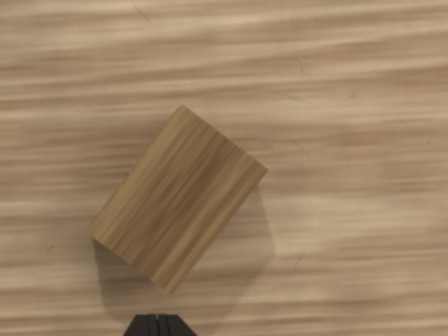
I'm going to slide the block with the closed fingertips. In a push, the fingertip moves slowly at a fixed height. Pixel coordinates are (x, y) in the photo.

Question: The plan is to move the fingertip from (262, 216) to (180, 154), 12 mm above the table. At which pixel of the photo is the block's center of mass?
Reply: (174, 198)

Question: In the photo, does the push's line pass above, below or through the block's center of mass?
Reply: Above it

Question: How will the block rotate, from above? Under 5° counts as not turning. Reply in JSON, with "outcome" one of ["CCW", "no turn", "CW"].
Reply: {"outcome": "CCW"}
